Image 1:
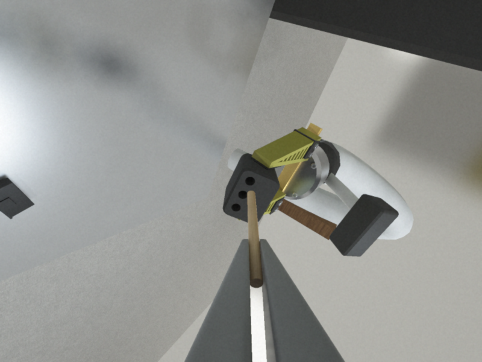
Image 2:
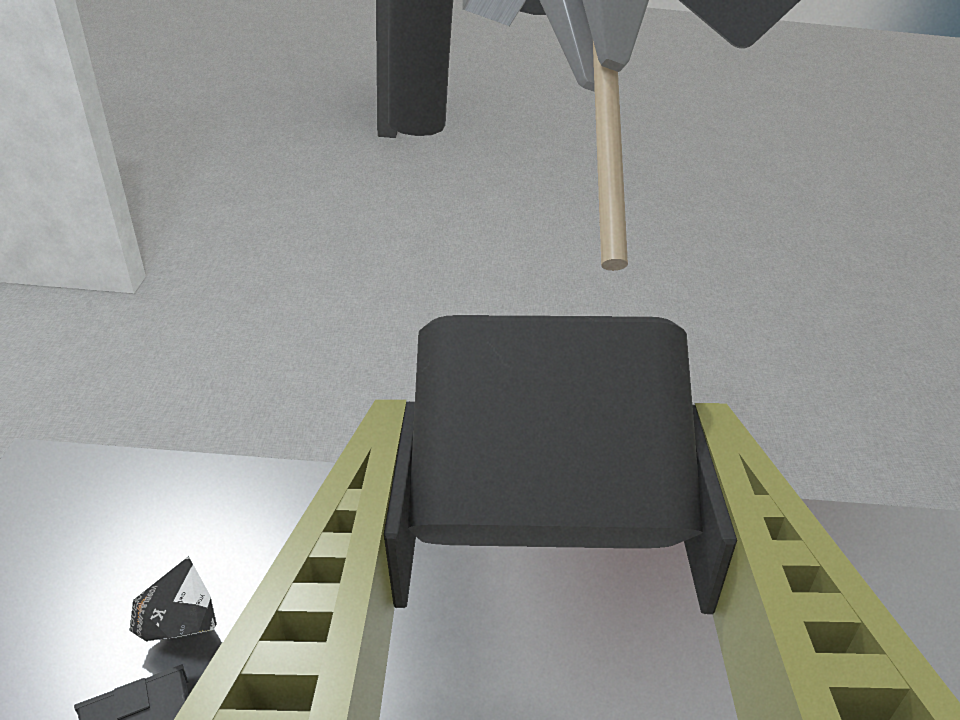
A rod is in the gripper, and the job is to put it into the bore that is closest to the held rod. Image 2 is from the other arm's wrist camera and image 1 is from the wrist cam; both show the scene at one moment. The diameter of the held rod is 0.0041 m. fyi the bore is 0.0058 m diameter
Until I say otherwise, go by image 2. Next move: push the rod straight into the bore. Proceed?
Yes. It's lined up and straight, so guide it straight in.
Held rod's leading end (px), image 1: (251, 194)
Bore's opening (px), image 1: (250, 181)
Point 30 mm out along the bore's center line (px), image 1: (251, 210)
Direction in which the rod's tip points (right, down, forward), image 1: [0.01, -0.44, 0.90]
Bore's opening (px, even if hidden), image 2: (615, 360)
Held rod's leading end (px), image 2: (614, 264)
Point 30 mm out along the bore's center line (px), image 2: (608, 186)
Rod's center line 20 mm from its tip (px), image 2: (609, 155)
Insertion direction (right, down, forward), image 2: [-0.02, 0.94, -0.33]
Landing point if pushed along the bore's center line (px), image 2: (618, 360)
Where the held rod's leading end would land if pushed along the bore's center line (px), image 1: (250, 180)
